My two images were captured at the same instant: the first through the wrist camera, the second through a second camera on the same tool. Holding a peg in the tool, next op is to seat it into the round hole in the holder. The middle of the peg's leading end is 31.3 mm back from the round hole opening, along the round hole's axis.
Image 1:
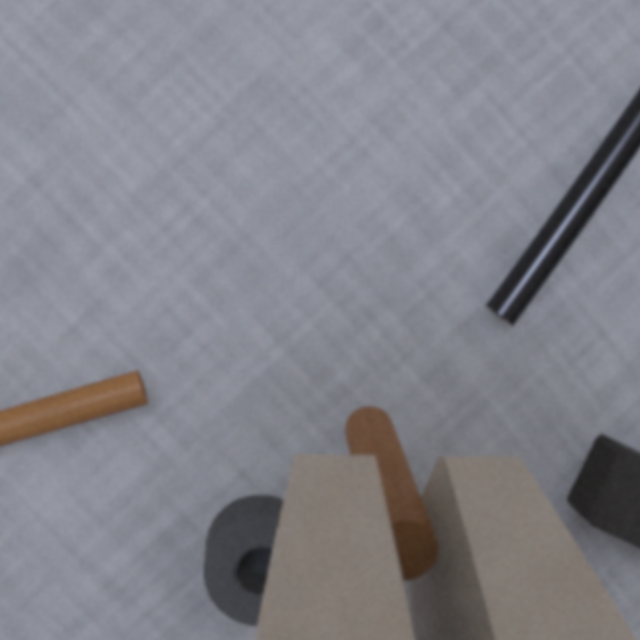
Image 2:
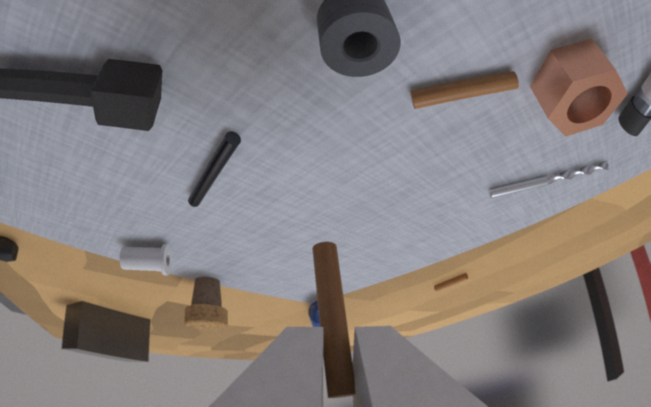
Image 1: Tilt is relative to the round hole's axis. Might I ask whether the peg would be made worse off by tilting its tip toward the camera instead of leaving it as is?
Yes
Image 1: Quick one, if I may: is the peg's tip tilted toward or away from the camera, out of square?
Toward
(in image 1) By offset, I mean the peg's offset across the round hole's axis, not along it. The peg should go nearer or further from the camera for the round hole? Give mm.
Further, 23.9 mm.
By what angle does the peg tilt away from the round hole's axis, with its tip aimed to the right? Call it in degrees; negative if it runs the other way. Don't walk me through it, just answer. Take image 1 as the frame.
3.1
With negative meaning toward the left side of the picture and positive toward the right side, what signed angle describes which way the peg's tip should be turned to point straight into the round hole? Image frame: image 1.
-3.1°
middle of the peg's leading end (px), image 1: [369, 429]
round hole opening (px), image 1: [261, 572]
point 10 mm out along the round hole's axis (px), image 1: [263, 597]
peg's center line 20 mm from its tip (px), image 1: [390, 498]
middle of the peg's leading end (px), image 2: [324, 247]
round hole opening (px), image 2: [360, 46]
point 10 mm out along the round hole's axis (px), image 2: [368, 77]
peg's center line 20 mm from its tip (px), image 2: [335, 338]
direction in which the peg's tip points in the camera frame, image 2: [-0.10, -0.81, 0.58]
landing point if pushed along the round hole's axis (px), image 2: [315, 135]
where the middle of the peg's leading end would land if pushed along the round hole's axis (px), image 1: [339, 382]
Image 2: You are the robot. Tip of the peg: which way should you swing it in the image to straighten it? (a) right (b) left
a
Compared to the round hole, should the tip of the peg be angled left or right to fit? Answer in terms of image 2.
Right.
